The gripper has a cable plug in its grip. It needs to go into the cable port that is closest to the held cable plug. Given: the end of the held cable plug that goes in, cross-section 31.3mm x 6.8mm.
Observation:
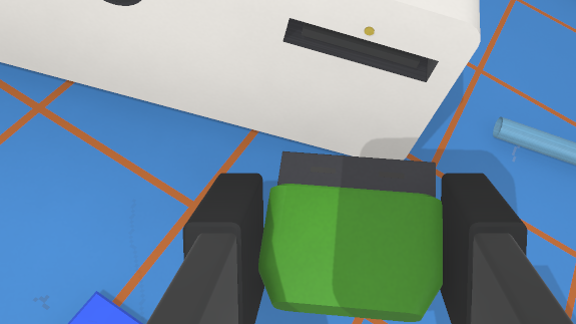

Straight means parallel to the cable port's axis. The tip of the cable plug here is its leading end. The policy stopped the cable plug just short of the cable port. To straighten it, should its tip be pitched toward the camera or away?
Its tip should be pitched away from the camera.

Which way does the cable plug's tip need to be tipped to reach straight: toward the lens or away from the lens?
Away from the lens, by 10°.

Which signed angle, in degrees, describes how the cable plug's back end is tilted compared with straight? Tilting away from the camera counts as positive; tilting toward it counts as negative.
+10°

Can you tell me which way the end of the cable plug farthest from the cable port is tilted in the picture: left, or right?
Right

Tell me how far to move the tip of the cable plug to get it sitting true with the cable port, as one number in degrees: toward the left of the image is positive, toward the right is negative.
-3°

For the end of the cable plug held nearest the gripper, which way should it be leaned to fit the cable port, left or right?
left

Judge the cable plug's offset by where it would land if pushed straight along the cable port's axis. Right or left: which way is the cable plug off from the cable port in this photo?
It's off to the right.

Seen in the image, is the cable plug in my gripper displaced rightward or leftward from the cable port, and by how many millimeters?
Rightward, 2.9 mm

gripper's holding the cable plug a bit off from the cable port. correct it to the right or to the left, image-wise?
to the left

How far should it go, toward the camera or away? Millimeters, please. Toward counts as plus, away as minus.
+16.6 mm

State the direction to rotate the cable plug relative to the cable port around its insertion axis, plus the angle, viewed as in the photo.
clockwise, 15°

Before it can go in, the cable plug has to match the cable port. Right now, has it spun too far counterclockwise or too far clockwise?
counterclockwise
